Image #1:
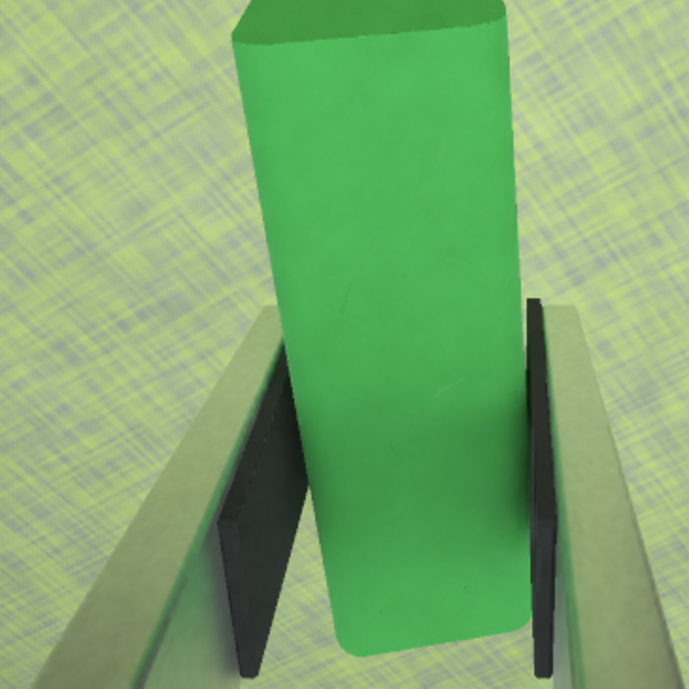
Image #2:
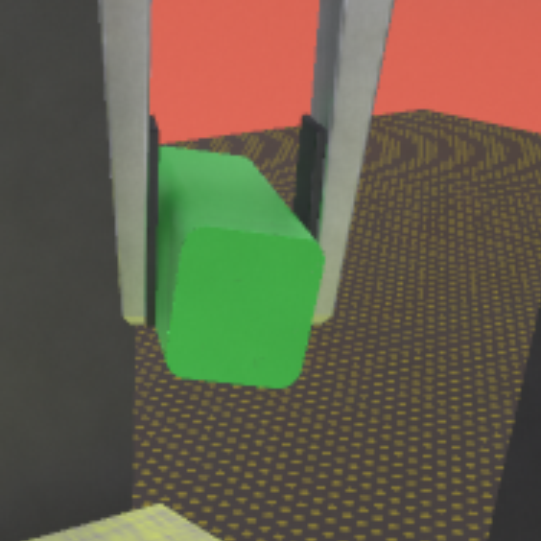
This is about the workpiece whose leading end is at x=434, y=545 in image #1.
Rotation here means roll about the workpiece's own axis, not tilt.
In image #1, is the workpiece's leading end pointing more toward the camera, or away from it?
away
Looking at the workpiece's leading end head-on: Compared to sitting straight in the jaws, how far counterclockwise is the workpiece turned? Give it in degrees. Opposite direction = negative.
-7
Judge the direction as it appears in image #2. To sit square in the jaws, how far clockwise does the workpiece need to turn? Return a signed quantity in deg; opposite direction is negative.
-7
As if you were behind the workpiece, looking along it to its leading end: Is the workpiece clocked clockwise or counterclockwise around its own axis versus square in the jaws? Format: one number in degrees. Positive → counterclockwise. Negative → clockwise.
7
